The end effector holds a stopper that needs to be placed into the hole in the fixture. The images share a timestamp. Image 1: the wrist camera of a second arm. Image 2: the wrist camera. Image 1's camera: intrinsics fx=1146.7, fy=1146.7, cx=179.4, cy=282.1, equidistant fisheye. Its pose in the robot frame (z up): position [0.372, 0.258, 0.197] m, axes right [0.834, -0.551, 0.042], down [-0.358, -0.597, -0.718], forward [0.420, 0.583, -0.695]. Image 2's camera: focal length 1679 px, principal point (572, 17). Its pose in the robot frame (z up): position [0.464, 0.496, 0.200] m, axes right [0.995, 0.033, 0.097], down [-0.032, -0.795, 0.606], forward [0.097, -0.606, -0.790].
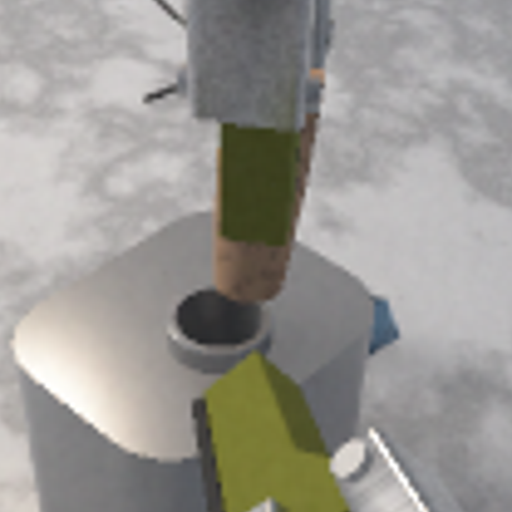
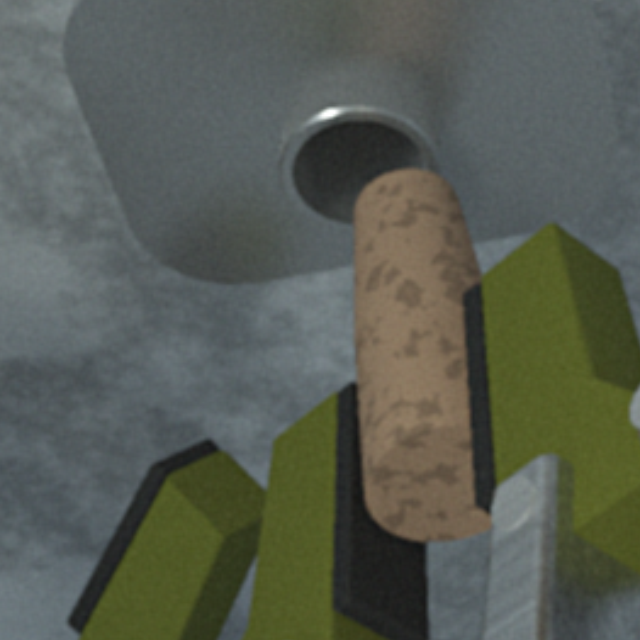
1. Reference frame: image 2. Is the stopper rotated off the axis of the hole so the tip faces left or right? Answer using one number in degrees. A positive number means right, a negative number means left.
-5
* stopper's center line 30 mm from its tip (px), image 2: (437, 407)
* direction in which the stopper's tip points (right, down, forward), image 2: [-0.18, -0.54, 0.82]
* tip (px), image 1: (248, 281)
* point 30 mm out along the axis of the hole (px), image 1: (222, 174)
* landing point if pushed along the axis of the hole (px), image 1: (247, 307)
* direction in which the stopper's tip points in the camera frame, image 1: [-0.07, 0.79, 0.61]

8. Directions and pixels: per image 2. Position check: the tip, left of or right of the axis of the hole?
right
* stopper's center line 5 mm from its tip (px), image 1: (251, 258)
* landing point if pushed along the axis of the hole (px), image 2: (406, 177)
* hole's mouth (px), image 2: (359, 173)
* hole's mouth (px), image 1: (219, 316)
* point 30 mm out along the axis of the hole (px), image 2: (353, 362)
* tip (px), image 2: (407, 211)
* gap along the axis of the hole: 6 mm

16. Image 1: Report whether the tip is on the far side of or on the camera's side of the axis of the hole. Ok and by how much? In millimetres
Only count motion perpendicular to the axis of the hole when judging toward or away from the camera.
far side, 3 mm
